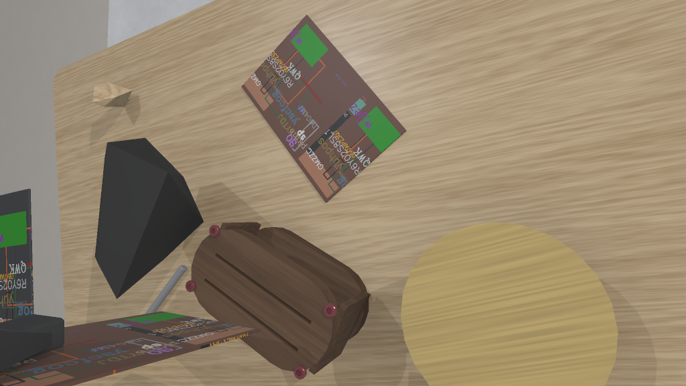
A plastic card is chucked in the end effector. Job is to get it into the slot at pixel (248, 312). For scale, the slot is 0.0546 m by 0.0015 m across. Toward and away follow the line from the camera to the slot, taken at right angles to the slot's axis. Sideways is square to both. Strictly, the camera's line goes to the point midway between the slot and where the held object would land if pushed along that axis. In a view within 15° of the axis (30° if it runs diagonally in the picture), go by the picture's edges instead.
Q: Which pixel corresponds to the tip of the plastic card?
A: [208, 320]
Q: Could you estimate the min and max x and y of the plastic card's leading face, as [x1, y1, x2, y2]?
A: [164, 311, 259, 331]
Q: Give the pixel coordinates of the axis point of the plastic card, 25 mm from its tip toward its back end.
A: [152, 332]
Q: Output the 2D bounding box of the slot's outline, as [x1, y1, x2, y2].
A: [205, 279, 296, 350]
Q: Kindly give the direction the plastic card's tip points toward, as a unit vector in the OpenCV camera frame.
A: [0.47, 0.11, 0.88]
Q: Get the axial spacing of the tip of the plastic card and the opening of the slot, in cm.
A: 1.72
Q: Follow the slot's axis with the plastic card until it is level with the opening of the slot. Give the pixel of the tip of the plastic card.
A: [236, 311]
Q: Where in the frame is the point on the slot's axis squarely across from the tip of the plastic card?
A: [221, 322]
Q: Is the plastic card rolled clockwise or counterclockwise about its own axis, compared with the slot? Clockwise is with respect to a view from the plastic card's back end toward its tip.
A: counterclockwise
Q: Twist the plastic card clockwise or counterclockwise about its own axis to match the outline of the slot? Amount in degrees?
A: 27° clockwise
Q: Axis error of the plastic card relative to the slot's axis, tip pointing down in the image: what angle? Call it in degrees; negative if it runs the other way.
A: 5
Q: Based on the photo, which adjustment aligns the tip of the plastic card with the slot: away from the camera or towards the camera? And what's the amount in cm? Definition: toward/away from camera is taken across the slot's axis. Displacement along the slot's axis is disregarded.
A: 0.60 cm towards
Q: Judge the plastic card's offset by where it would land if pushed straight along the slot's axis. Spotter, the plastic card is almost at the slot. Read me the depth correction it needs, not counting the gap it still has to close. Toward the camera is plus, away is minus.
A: +6.0 mm
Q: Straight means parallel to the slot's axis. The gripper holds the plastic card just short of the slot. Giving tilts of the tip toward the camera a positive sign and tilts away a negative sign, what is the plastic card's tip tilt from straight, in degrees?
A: +3°
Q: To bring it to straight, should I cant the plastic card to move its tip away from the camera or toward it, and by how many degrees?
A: Tip away from the camera, 3°
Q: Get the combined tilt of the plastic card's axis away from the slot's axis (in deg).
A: 6
